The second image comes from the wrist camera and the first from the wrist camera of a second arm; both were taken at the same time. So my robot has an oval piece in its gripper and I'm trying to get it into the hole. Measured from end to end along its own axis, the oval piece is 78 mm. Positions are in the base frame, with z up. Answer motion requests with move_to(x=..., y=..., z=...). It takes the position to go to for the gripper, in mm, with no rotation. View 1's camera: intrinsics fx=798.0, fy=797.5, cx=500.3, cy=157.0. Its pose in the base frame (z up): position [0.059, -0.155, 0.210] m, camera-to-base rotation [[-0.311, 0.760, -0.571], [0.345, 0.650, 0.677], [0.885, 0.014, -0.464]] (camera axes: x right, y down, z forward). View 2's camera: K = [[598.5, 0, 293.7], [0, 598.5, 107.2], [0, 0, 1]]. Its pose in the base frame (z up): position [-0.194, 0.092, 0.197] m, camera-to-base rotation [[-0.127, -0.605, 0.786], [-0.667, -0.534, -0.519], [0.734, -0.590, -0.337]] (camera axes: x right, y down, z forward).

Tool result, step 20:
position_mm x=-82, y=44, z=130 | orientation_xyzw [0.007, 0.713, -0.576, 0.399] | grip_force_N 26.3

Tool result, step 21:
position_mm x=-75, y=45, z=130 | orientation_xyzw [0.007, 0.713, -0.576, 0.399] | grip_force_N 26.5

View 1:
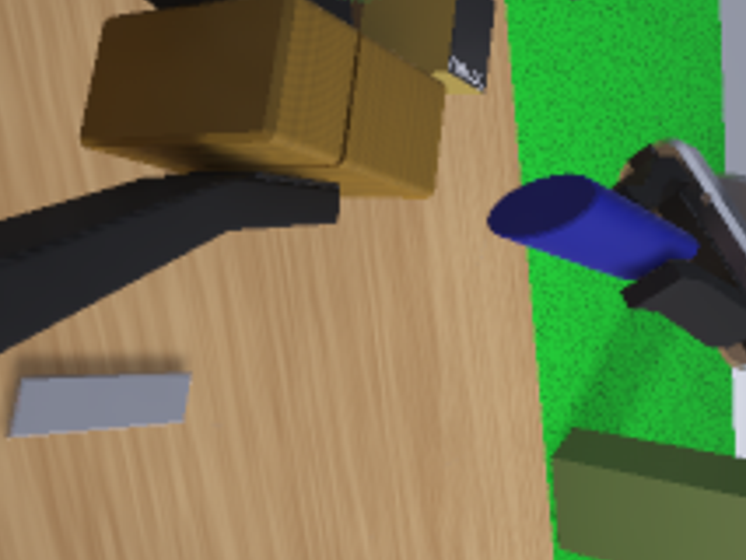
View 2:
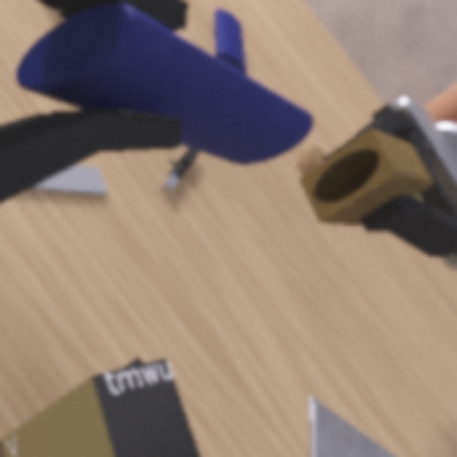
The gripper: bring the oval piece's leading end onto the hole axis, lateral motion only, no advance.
move_to(x=-75, y=45, z=121)
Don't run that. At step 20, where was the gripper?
x=-82, y=44, z=130
